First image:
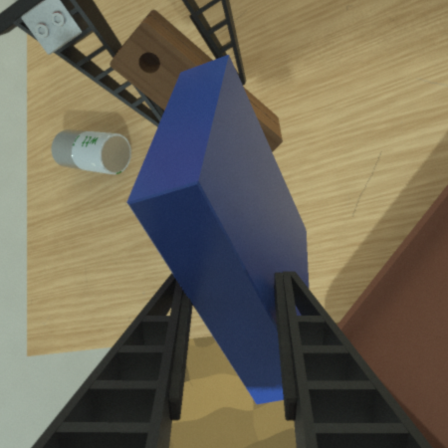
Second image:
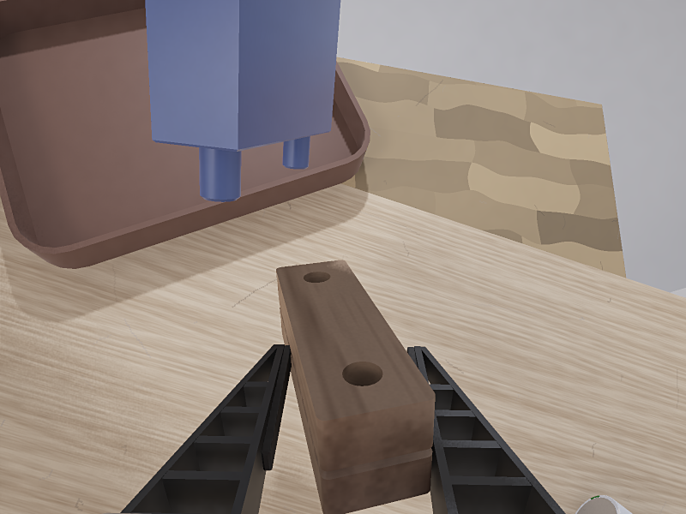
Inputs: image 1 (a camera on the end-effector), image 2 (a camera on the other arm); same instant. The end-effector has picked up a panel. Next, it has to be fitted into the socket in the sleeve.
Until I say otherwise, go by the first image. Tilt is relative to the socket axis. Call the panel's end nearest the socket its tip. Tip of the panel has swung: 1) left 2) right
2

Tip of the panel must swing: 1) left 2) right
1

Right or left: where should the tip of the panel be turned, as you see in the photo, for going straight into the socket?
left

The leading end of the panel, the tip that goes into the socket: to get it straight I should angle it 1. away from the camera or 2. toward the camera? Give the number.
1

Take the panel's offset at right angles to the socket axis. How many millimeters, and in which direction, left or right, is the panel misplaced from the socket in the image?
18.7 mm, right

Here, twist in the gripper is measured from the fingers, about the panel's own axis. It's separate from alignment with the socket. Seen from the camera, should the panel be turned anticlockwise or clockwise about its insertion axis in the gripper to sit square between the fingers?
Clockwise

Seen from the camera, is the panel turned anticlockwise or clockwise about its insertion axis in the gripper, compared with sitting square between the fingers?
Anticlockwise

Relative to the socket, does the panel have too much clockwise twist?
Yes.

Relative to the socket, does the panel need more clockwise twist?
No.

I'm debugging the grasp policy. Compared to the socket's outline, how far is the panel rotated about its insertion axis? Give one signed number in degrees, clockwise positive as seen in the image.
25°
